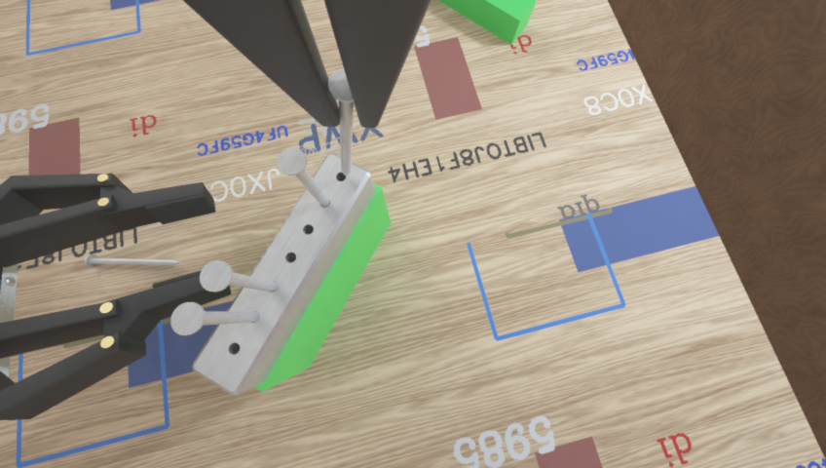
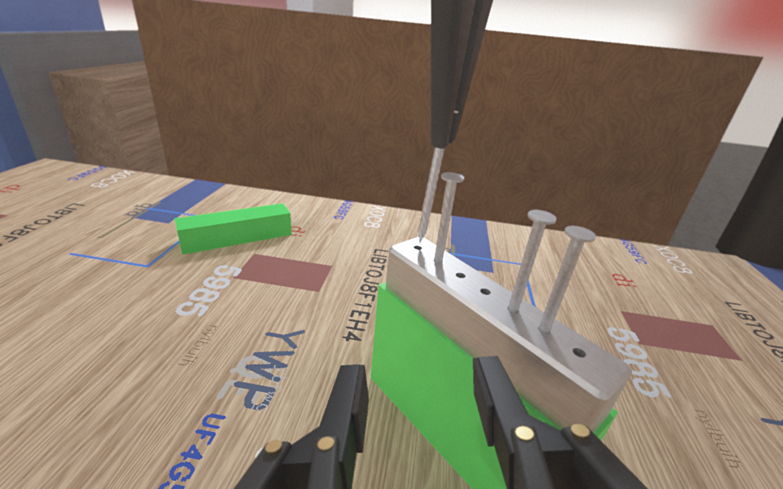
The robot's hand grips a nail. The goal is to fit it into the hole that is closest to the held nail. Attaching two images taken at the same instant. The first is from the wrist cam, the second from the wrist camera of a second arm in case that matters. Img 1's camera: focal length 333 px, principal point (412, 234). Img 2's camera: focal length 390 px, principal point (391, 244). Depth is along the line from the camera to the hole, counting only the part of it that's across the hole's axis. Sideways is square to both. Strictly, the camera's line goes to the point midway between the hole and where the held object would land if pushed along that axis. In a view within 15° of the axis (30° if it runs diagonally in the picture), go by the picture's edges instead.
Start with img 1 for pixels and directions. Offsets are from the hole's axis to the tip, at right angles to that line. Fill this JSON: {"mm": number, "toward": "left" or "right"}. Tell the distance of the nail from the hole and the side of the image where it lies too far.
{"mm": 2.4, "toward": "right"}
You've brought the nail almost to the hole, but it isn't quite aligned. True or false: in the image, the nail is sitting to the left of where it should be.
False
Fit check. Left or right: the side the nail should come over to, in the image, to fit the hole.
Left
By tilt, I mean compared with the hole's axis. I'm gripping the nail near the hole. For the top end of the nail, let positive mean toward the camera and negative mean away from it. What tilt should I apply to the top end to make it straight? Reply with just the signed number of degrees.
-6
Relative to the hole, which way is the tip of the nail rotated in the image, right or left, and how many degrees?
Left, 10 degrees
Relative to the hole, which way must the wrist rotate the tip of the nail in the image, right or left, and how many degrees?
Right, 10 degrees
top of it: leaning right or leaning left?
right
